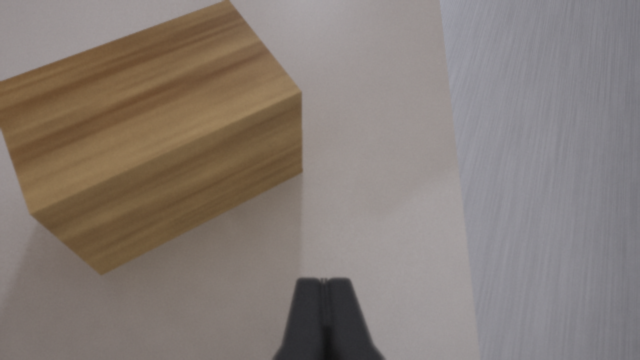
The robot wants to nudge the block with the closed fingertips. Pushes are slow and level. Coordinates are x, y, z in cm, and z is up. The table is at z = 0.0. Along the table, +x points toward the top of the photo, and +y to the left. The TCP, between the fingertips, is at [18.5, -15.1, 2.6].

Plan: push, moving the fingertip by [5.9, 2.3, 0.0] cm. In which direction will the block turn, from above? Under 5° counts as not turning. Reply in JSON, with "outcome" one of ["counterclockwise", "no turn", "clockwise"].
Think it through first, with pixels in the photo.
The push goes from [323, 301] to [243, 101].
In the photo, it goes mostly up.
The center of mass is at [165, 135]. Projected to the push's height, it's at [159, 121].
The push's line passes right of the center of mass.
Pushing up, right of the center of mass, turns it counterclockwise.
Answer: {"outcome": "counterclockwise"}
